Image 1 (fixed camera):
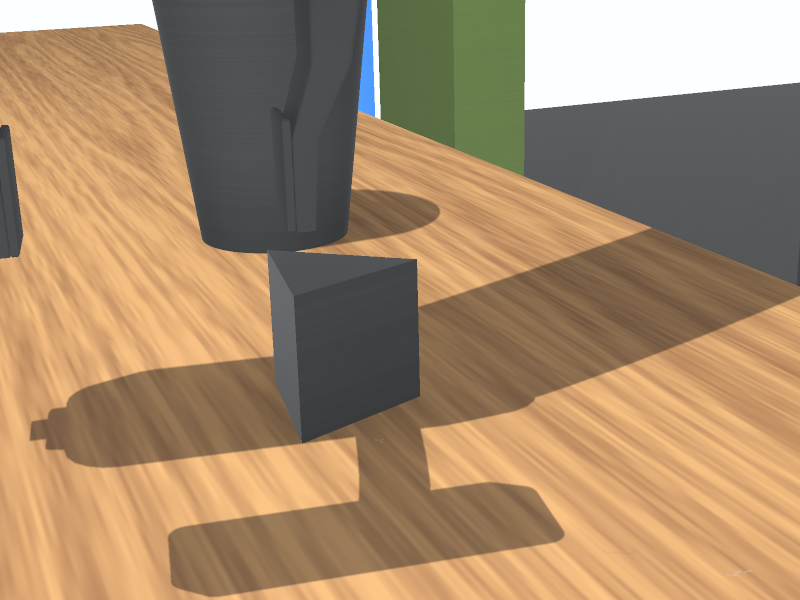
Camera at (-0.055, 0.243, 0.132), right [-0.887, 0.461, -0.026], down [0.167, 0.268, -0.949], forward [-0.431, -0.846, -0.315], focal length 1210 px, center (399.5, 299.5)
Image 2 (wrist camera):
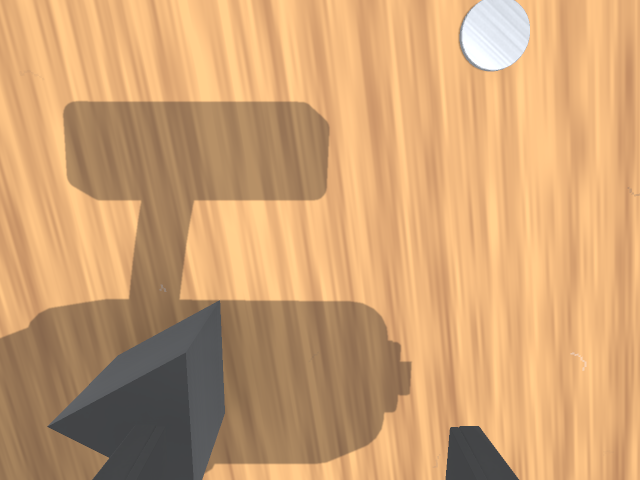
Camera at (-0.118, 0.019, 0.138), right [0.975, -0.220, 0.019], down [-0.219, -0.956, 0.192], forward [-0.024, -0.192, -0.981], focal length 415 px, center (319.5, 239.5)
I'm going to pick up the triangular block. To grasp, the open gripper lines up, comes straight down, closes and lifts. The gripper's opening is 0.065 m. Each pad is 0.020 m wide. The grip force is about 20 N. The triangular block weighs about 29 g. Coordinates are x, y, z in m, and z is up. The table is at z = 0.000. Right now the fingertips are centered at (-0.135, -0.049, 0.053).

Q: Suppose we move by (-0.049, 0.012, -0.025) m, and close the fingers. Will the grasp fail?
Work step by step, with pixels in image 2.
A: Open fingertips: (23, 401) and (249, 402)
Their height above the table: 0.028 m
Way in: clear.
The fingers overlap it by 0.012 m from their tips.
Width at the pads: 0.036 m
Once gripped, the pads press on it head-on.
Weight: about 29 g
Center of mass: (168, 387), 0.004 m horizontally from the middle of where it's gripped
The pads can hold that.
Answer: No

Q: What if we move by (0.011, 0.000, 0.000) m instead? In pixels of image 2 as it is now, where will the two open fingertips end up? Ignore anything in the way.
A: (214, 453) and (491, 453)
